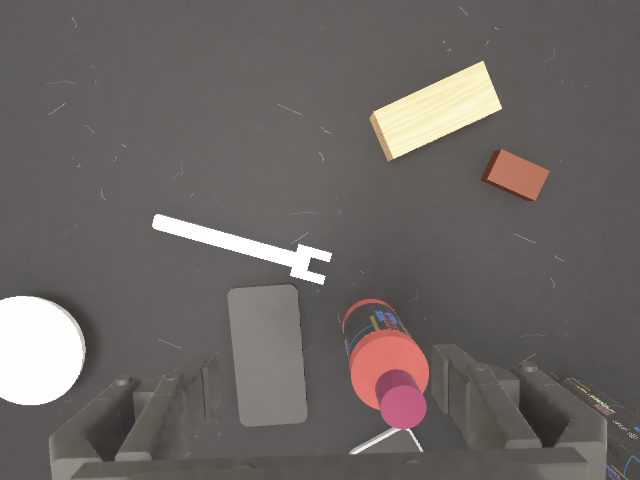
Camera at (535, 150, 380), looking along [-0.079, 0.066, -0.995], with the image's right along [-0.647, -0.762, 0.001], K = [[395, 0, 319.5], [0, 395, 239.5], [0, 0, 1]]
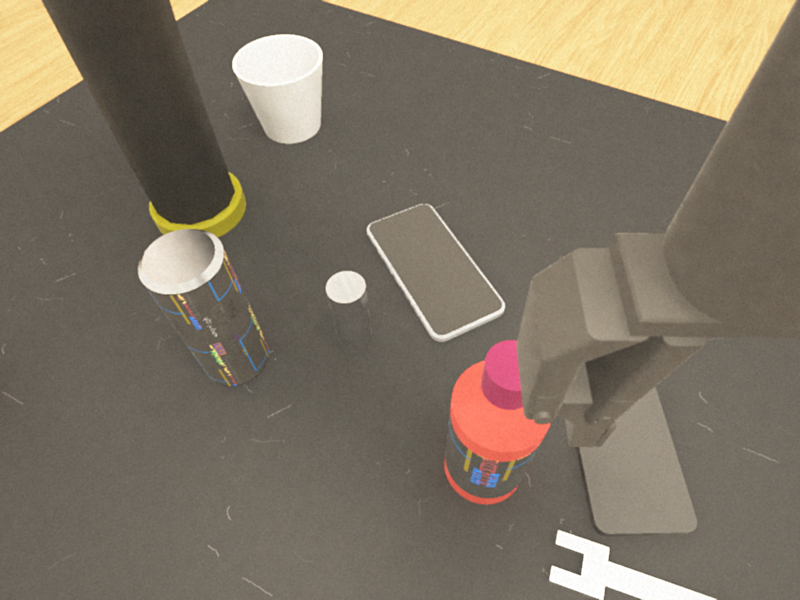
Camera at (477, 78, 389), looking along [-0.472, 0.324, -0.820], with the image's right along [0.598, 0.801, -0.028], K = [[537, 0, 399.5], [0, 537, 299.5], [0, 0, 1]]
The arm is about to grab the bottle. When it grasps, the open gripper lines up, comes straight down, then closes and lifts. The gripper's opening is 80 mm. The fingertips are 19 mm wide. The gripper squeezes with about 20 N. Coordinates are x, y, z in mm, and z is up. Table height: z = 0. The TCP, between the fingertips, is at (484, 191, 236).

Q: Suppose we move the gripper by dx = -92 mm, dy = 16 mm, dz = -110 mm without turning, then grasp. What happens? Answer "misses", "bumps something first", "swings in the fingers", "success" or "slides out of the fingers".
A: slides out of the fingers

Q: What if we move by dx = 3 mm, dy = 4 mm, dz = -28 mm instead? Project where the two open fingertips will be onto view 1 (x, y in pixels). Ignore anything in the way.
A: (225, 348) and (403, 343)

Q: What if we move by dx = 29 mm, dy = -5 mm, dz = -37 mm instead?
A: (205, 288) and (377, 283)
